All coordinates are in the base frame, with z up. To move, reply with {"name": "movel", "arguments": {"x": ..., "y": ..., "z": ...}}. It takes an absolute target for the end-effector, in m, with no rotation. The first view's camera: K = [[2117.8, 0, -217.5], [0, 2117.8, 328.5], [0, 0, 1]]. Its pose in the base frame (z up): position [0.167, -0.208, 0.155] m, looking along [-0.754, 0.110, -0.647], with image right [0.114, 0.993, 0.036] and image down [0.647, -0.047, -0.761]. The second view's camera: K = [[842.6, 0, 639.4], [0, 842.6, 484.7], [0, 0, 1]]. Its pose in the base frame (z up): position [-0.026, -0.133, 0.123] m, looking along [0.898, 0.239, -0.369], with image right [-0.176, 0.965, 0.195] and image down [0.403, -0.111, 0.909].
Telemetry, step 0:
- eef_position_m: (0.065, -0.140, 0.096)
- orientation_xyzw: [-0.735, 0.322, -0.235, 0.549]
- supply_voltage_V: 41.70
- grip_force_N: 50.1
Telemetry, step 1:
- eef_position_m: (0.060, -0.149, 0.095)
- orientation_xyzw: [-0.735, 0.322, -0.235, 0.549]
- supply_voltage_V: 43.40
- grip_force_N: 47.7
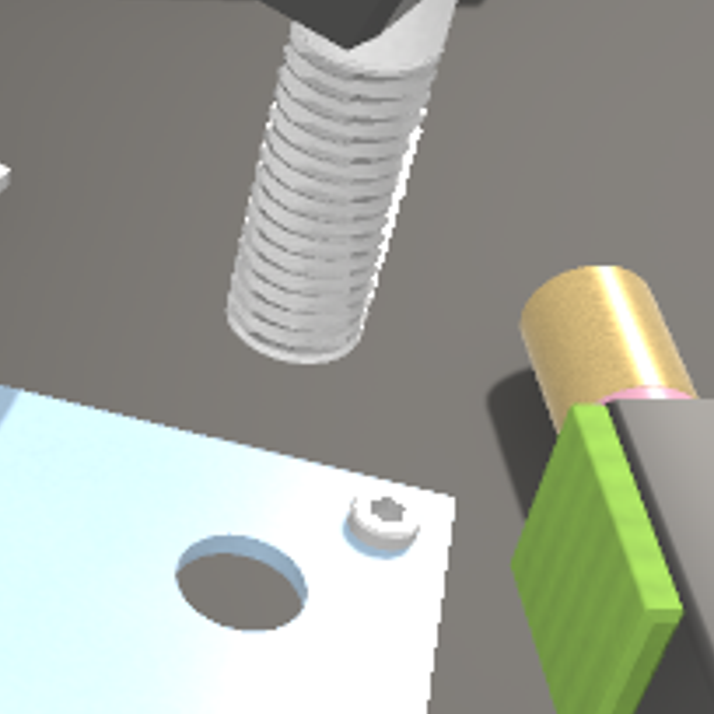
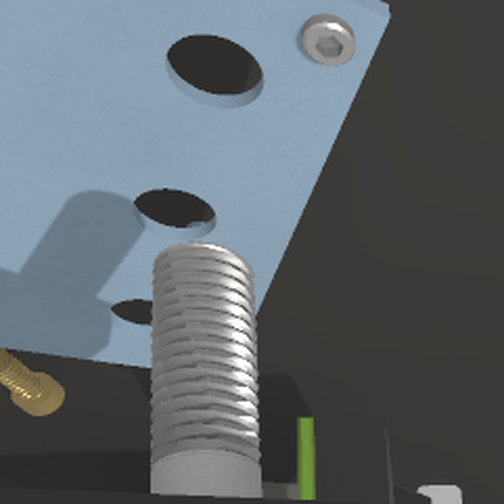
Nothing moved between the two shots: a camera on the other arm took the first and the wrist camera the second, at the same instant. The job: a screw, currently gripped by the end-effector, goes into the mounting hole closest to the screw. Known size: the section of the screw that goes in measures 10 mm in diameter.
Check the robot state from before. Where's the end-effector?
(0.060, -0.149, 0.095)
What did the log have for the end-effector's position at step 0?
(0.065, -0.140, 0.096)
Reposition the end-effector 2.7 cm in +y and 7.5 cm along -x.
{"name": "movel", "arguments": {"x": -0.015, "y": -0.122, "z": 0.095}}
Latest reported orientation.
[-0.735, 0.322, -0.235, 0.549]
